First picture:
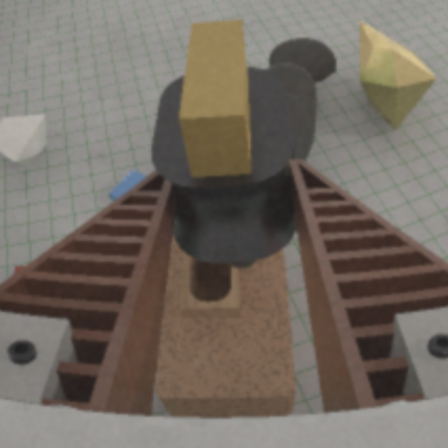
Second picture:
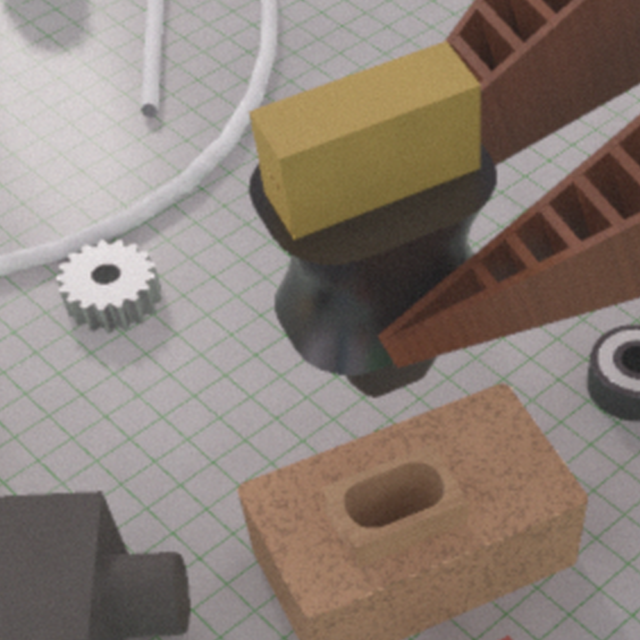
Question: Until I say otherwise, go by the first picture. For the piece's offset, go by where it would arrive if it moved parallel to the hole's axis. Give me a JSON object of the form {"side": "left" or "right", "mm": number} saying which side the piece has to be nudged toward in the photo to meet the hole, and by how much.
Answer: {"side": "left", "mm": 10.9}

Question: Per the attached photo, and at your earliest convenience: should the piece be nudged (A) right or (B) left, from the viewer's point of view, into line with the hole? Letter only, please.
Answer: B

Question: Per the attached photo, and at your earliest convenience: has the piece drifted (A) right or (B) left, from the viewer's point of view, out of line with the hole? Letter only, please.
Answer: A

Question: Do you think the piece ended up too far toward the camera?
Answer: Yes

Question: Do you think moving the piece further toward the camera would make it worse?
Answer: Yes

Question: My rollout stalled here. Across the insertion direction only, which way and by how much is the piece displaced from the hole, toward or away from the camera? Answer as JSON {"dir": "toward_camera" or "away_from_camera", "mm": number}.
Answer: {"dir": "toward_camera", "mm": 7.4}

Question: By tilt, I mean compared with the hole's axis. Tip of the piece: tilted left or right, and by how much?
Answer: Right by 2°

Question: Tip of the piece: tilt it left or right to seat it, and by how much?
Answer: Left by 2°

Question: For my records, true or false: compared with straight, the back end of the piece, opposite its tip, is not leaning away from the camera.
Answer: False
